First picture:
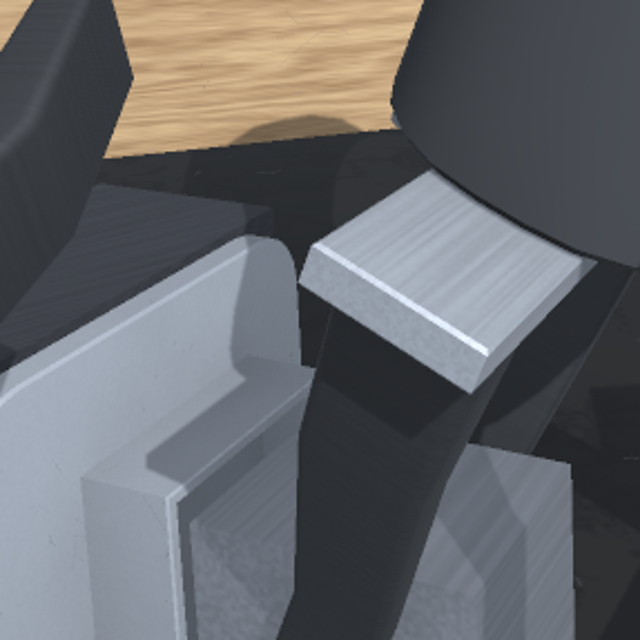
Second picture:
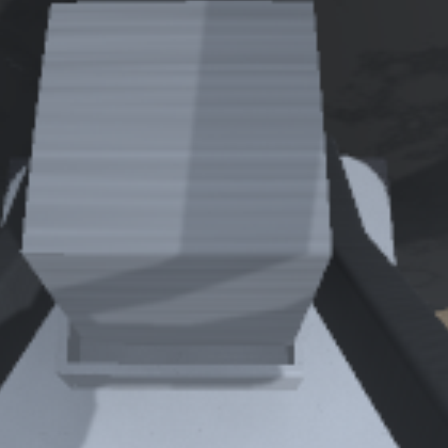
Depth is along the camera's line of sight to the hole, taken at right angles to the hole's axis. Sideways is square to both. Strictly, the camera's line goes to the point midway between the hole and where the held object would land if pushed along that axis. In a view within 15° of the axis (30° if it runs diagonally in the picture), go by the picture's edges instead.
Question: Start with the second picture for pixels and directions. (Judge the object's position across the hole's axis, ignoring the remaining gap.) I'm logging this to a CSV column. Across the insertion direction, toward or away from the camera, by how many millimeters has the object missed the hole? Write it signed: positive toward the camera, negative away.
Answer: -0.9
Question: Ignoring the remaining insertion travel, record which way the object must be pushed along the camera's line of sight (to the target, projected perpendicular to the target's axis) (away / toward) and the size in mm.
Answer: Toward, 0.9 mm
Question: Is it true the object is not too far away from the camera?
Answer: No
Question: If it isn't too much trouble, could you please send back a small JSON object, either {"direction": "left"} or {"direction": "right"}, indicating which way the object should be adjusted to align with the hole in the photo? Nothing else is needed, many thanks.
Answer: {"direction": "left"}
